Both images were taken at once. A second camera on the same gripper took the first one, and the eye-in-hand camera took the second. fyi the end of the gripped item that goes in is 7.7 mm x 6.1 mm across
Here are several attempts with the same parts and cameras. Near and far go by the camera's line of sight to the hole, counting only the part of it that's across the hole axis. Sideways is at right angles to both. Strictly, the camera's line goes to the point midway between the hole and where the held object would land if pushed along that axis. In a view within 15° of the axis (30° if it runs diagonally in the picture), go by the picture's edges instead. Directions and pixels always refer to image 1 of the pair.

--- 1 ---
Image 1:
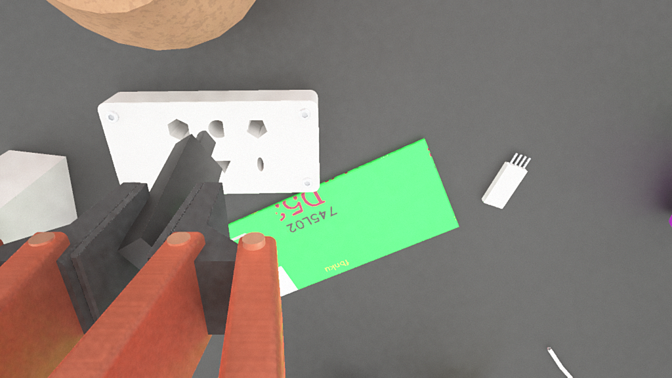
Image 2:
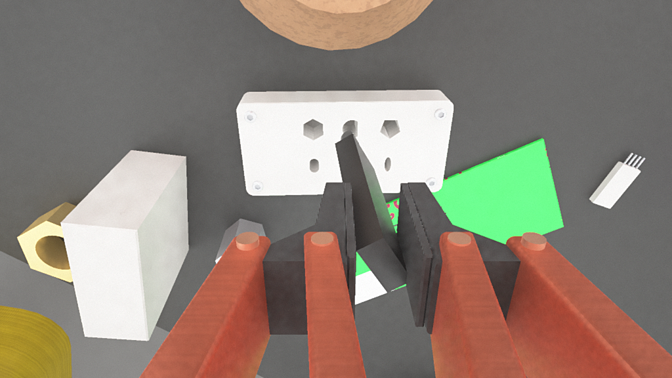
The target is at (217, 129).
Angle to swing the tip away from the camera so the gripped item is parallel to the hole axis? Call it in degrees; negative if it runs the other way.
1
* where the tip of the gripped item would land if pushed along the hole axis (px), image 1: (213, 127)
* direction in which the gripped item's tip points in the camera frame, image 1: [-0.09, -0.54, 0.84]

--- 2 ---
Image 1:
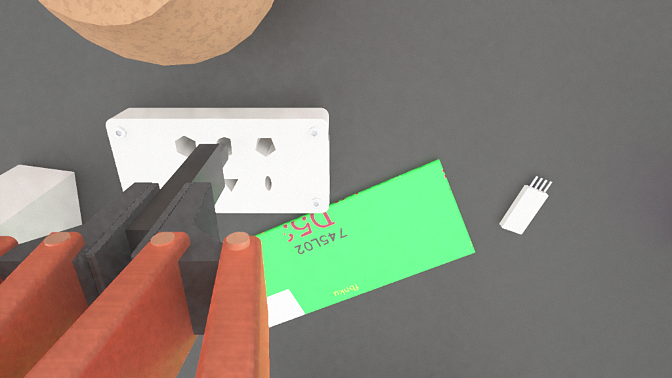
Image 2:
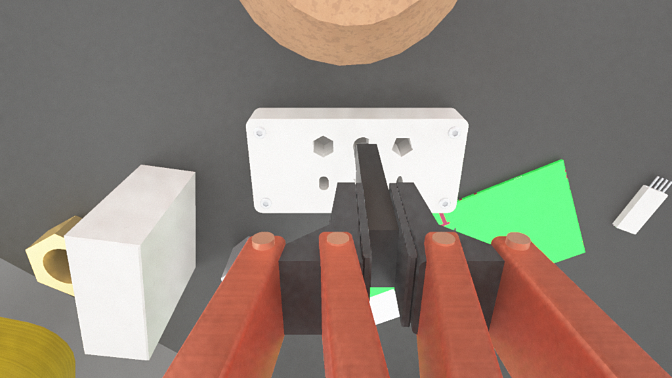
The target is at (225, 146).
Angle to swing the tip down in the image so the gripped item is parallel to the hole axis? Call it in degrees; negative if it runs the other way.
0
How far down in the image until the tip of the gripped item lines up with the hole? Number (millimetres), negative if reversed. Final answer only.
0
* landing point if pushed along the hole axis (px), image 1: (225, 146)
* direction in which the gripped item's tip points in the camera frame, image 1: [0.00, -0.45, 0.89]

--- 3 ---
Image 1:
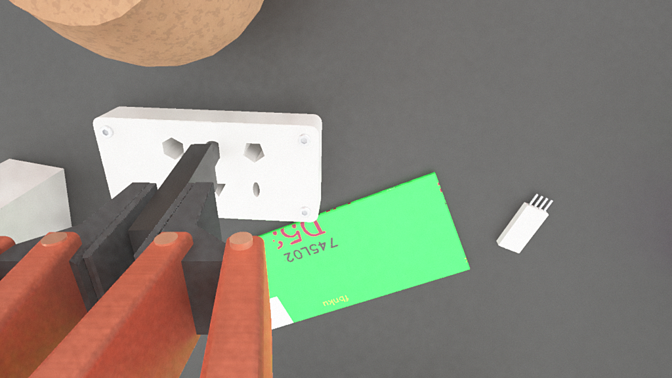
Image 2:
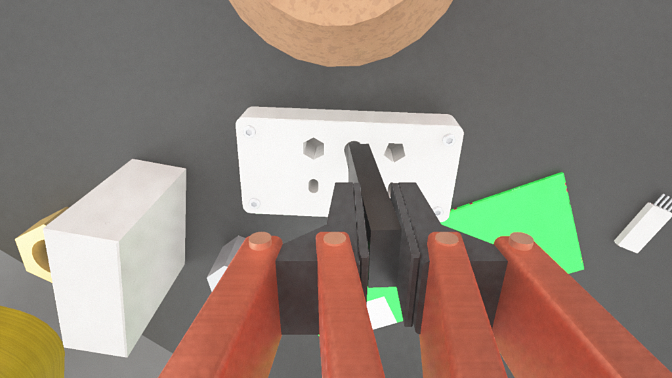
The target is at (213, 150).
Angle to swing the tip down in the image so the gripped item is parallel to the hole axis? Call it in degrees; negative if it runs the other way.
0
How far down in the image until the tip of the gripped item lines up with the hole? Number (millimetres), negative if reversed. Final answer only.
0
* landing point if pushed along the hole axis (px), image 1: (213, 150)
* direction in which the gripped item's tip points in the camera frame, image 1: [-0.06, -0.45, 0.89]

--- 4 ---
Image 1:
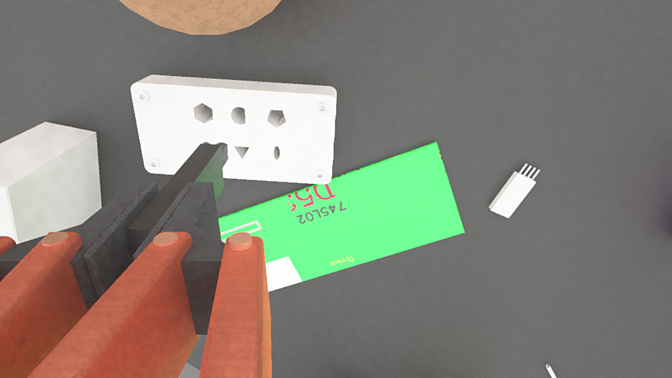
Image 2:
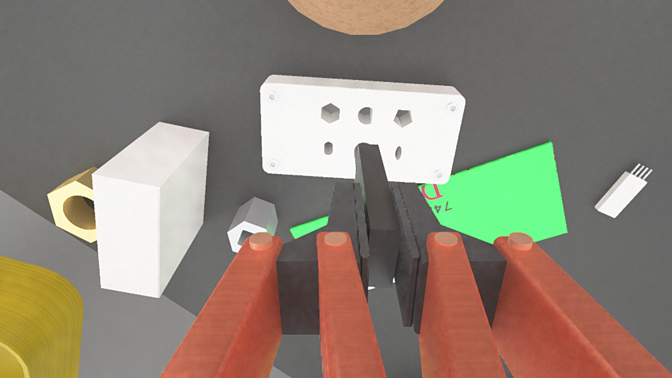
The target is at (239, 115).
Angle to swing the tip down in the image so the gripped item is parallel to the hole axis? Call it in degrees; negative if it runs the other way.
-1
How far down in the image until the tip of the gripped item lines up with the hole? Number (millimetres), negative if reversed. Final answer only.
-7
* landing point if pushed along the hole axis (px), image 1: (237, 130)
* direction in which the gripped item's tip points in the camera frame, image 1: [0.00, -0.45, 0.89]

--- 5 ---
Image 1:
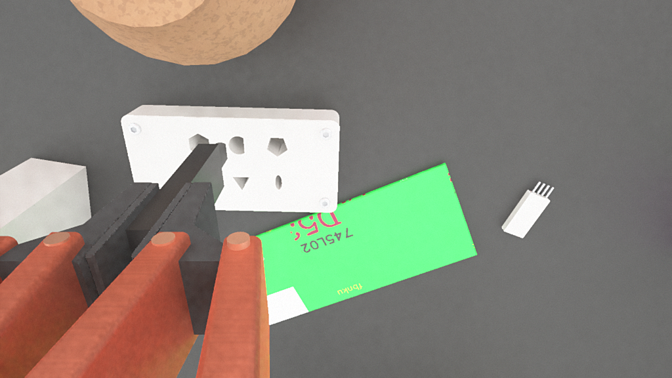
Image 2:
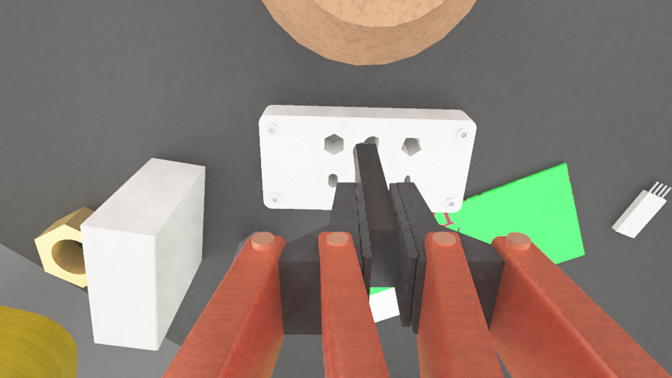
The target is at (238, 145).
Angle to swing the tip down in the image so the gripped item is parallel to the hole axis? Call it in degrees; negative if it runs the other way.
0
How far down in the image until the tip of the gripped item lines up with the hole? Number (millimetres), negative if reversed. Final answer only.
1
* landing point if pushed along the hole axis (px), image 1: (226, 143)
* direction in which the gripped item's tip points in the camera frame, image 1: [-0.01, -0.45, 0.89]

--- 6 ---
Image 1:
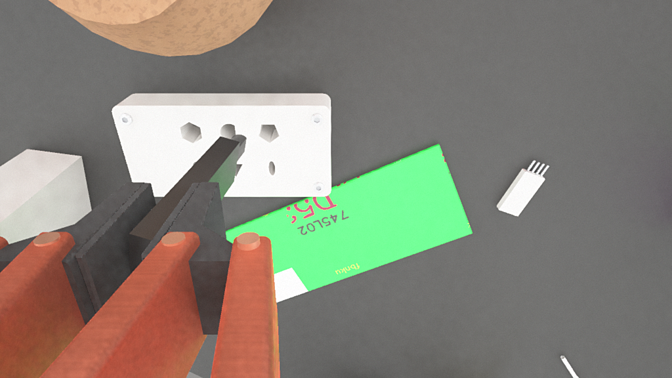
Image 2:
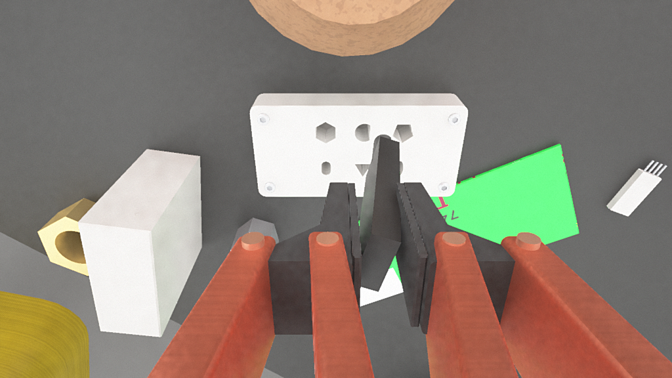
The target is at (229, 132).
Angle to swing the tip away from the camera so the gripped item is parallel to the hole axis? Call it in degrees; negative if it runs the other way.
4
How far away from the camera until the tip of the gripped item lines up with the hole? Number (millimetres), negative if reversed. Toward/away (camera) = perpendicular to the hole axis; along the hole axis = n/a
4
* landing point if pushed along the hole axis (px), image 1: (246, 131)
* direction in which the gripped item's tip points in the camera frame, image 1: [0.13, -0.51, 0.85]
